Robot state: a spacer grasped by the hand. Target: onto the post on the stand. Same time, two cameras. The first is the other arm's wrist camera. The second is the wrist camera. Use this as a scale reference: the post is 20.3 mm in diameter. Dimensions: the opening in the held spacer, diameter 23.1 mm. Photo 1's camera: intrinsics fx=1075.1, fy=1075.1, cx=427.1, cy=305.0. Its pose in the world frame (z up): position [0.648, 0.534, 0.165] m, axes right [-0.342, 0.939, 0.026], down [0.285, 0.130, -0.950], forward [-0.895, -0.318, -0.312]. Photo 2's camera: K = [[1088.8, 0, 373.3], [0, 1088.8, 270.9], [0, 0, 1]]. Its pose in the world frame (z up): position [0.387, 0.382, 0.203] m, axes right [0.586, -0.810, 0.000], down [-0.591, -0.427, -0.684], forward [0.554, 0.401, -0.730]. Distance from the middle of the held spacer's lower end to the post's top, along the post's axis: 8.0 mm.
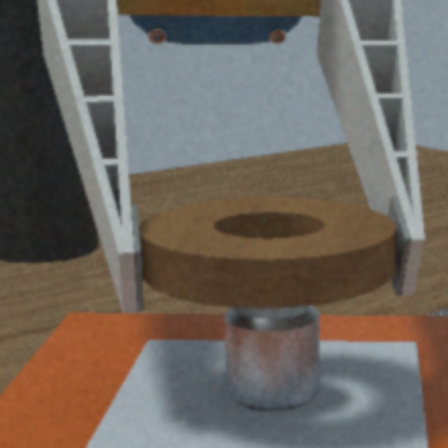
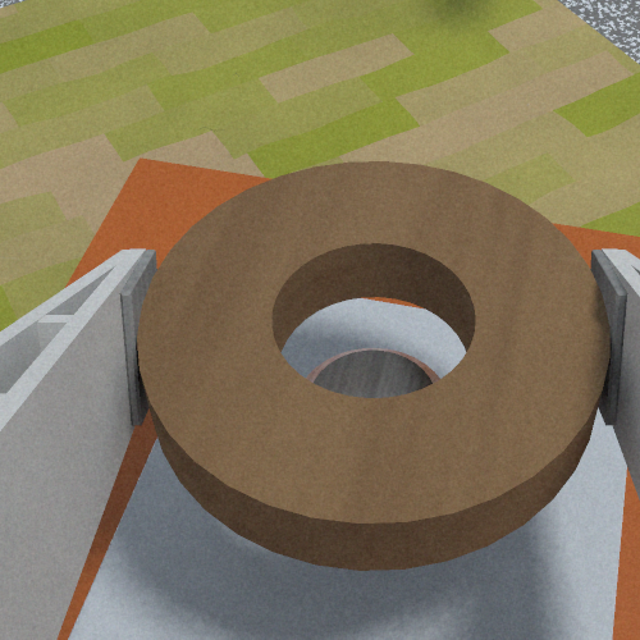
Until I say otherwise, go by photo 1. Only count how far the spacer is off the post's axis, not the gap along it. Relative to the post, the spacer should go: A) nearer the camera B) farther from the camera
A
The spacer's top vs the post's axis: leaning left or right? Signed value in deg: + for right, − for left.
0
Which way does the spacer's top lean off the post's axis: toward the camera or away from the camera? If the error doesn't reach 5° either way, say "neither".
neither
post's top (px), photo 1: [272, 306]
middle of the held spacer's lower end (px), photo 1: [270, 269]
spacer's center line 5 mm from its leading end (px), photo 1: [269, 246]
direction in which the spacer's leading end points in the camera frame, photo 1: [-0.03, 0.95, 0.31]
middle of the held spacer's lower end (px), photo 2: [373, 368]
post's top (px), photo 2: [372, 400]
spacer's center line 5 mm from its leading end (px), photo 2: [373, 342]
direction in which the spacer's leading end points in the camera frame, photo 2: [0.00, 0.68, 0.73]
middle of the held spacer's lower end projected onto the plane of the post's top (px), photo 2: [373, 408]
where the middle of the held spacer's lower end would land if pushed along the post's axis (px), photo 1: [270, 304]
